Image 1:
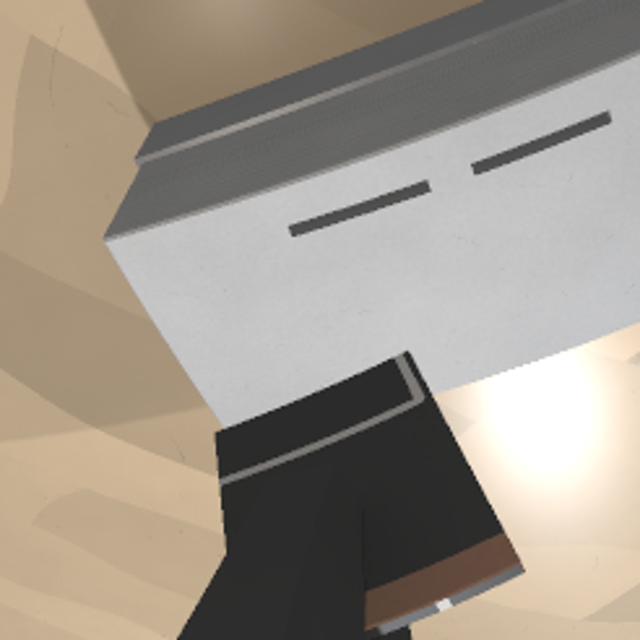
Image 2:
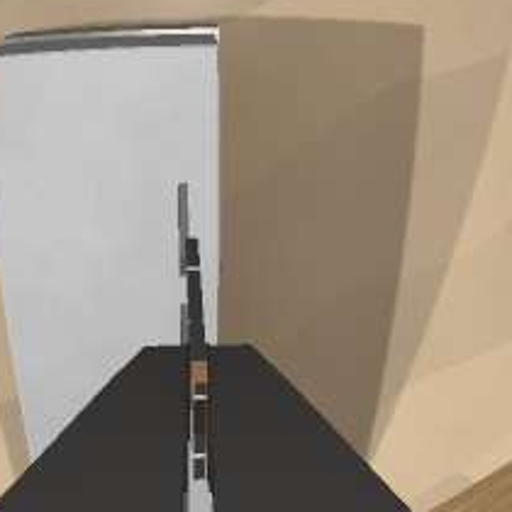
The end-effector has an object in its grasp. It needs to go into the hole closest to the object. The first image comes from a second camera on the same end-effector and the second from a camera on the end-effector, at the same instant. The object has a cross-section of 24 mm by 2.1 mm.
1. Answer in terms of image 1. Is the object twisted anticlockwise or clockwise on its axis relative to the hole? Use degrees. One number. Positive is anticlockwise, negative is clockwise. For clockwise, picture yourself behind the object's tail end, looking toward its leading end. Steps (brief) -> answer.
Across its leading end, its midline runs from (218, 436) to (410, 355)
Matched to the hole, that would run from (217, 436) to (411, 356)
So it's rolled about 1° anticlockwise
Answer: 1
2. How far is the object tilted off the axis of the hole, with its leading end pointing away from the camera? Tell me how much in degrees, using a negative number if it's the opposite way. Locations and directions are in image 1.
6
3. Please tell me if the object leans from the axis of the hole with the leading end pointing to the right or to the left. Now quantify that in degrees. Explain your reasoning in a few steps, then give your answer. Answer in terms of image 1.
Leading end at (314, 399)
30 mm back along its center line: (377, 610)
If it were straight, that would be at (299, 634)
The difference has a component of 77.2 px to the right
At about 12.26 px/mm, that's 77.2 / 12.26 = 6.3 mm
Its tail end leans asin(6.3 / 30) = 12° that way, so its leading end points to the left
Answer: Left, 12 deg
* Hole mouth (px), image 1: (358, 209)
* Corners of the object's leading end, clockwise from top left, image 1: (214, 431), (408, 348), (413, 361), (222, 442)
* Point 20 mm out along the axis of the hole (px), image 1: (362, 283)
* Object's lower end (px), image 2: (192, 291)
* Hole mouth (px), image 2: (183, 231)
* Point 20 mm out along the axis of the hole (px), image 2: (183, 266)
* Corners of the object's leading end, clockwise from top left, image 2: (185, 237), (197, 236), (199, 338), (188, 338)
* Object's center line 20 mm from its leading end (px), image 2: (197, 374)
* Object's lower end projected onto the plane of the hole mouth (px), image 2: (191, 209)
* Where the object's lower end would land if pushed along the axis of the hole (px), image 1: (321, 210)
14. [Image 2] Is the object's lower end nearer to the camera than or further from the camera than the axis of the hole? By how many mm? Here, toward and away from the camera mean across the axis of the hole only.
Nearer, 5.7 mm
